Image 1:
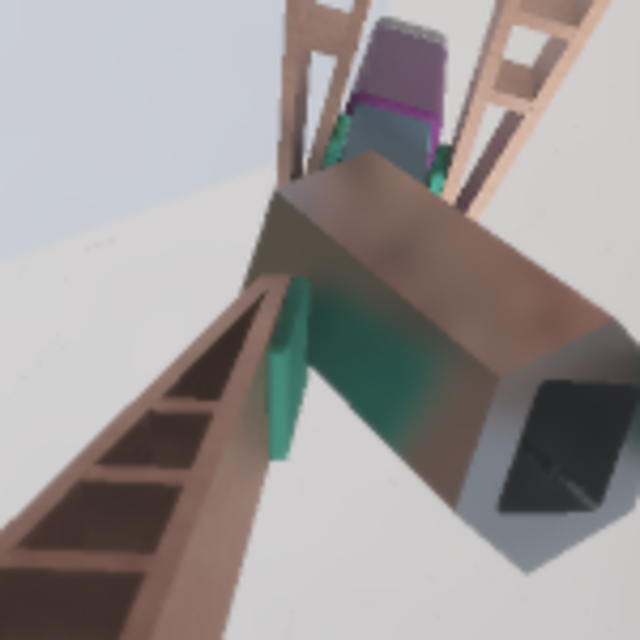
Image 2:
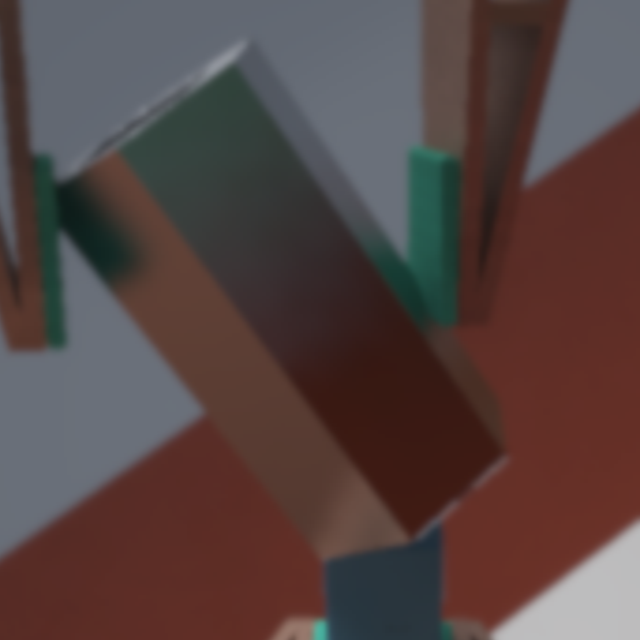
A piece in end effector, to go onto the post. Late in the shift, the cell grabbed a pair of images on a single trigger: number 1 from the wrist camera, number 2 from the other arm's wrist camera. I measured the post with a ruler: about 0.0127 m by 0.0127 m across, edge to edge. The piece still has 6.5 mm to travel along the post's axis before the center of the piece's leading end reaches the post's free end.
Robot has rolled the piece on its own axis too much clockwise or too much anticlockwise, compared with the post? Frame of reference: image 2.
clockwise
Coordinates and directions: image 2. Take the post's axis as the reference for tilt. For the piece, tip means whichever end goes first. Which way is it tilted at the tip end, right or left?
right
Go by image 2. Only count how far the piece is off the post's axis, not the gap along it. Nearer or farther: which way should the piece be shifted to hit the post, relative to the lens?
Farther
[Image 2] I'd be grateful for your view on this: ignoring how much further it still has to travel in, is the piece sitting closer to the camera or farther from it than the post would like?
closer
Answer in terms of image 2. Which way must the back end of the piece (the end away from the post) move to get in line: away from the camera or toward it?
Away from the camera
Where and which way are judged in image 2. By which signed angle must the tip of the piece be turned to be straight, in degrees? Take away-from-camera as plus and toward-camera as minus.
-3.3°
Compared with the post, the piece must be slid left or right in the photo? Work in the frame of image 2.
Left
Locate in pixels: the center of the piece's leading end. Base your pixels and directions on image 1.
(337, 250)
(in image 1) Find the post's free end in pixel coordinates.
(359, 262)
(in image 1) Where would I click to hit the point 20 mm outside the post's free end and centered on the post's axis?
(345, 326)
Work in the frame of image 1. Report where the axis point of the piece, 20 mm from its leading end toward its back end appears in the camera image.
(425, 325)
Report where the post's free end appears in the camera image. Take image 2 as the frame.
(384, 522)
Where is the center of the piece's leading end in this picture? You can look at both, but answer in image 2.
(413, 480)
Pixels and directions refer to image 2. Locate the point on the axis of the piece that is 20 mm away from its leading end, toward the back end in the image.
(305, 332)
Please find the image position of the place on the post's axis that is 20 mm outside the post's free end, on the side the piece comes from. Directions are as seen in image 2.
(384, 349)
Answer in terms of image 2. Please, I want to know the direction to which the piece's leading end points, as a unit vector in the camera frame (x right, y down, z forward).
[0.55, 0.76, 0.34]
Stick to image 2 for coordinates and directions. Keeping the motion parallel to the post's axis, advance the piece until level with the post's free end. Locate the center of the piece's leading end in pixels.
(413, 535)
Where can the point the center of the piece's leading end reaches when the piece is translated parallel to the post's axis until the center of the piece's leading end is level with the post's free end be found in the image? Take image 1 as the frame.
(342, 232)
